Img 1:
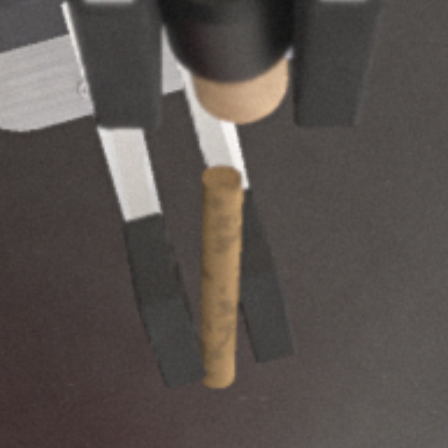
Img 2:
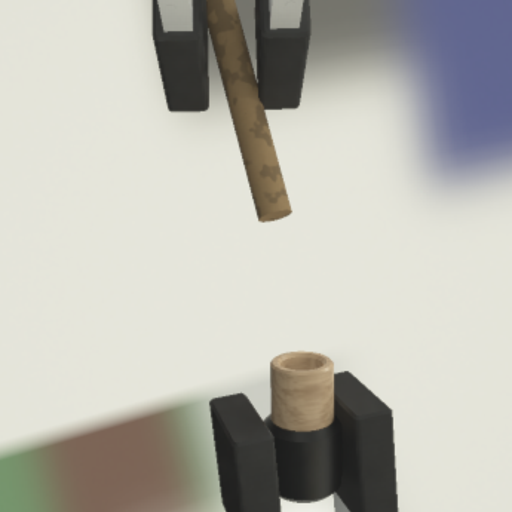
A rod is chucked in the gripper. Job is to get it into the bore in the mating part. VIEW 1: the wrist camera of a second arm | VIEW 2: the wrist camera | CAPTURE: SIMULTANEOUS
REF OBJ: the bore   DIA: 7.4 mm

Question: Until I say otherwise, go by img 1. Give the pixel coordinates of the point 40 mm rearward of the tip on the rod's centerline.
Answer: [217, 368]
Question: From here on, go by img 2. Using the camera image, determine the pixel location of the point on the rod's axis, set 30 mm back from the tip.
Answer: [231, 50]
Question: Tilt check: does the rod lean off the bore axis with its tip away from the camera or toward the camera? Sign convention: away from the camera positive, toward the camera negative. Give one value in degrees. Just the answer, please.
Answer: -23
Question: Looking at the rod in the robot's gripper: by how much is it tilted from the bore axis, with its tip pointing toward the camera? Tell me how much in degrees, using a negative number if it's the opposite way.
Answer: 23
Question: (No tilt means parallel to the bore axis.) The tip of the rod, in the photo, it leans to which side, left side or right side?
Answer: right
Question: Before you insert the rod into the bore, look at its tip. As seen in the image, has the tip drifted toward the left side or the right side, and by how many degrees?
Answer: The right side, 14 degrees
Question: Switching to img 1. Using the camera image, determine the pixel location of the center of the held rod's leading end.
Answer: [222, 177]
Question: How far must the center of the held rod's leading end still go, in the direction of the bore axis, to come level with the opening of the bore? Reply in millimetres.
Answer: 26 mm
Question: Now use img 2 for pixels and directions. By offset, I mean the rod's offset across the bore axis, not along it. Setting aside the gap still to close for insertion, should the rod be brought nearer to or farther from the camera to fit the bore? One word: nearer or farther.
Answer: farther
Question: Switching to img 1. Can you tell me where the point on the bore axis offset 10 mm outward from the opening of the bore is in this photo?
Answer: [246, 123]
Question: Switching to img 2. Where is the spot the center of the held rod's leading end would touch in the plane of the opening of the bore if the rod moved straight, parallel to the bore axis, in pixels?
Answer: [277, 364]
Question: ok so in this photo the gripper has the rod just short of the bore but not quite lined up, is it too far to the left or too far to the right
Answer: too far to the left
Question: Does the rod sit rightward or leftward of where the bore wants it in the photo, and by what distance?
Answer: Leftward, 4 mm
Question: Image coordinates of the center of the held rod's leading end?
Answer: [275, 216]
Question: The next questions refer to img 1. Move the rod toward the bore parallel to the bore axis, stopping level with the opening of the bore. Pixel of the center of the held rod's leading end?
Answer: [201, 81]
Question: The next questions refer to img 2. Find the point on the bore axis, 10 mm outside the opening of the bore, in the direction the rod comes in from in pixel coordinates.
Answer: [301, 305]
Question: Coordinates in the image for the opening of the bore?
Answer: [301, 361]
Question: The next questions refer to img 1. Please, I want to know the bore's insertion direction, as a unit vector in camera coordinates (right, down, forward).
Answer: [-0.08, -0.22, -0.97]
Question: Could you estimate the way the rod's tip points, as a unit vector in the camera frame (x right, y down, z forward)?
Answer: [0.04, -0.63, -0.78]
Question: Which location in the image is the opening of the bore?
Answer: [240, 81]
